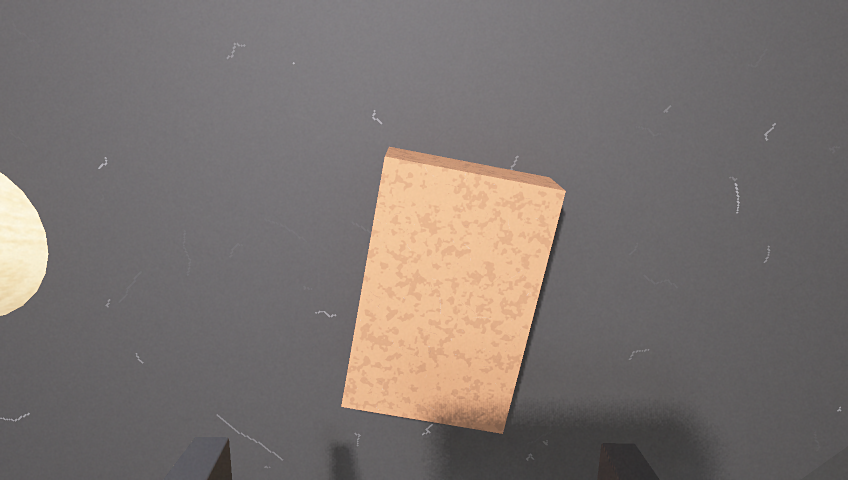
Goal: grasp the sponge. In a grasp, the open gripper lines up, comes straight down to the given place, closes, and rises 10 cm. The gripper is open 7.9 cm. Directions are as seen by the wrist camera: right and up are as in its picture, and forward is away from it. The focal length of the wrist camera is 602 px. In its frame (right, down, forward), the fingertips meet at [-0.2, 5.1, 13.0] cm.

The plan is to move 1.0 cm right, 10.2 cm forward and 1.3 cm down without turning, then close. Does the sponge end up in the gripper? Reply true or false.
false
